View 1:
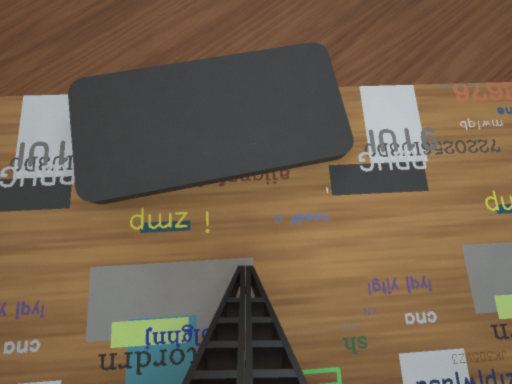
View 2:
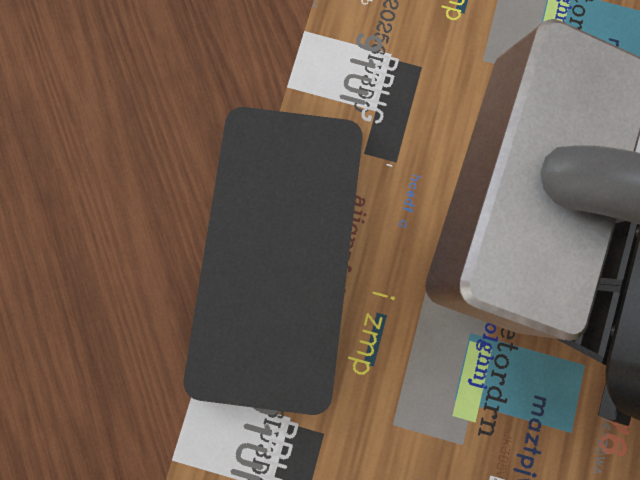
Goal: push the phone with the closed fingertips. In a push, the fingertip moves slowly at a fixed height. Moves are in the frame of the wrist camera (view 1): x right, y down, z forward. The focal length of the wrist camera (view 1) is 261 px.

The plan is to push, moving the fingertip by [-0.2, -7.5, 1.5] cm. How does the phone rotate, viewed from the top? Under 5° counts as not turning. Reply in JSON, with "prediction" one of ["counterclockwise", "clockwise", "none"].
{"prediction": "counterclockwise"}

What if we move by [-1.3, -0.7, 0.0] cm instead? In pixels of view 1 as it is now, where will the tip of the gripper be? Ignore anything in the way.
[218, 257]
